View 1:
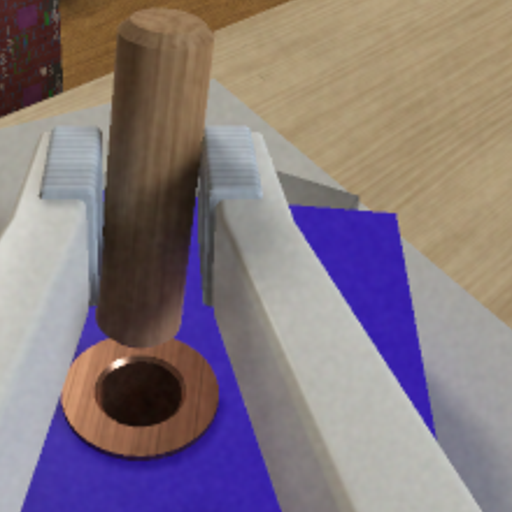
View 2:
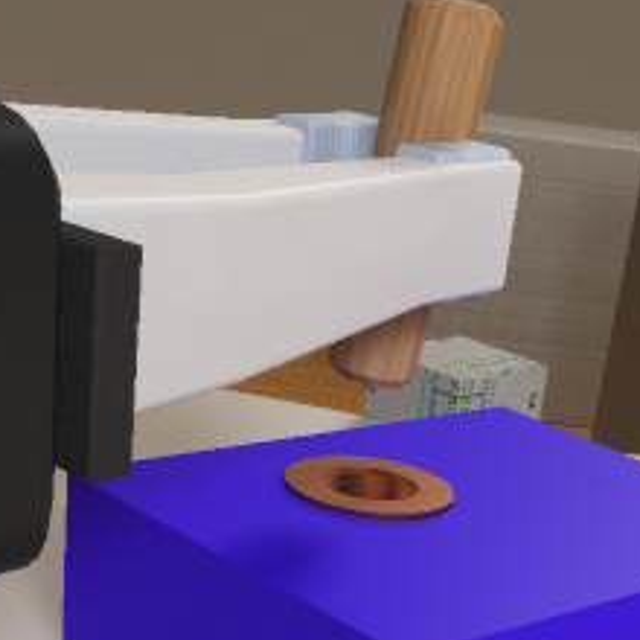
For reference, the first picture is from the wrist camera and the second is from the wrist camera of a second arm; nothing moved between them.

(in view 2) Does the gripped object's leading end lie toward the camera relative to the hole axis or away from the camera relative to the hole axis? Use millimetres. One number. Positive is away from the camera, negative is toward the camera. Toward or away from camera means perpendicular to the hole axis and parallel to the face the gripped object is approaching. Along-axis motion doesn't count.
-2.8
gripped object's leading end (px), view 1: (137, 326)
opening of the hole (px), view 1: (140, 389)
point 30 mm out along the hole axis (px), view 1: (139, 269)
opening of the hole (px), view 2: (369, 483)
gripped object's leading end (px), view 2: (368, 376)
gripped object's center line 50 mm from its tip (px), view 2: (441, 69)
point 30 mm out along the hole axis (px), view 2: (391, 315)
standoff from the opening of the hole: 19.8 mm
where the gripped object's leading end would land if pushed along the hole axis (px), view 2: (355, 486)
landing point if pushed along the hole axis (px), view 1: (138, 404)
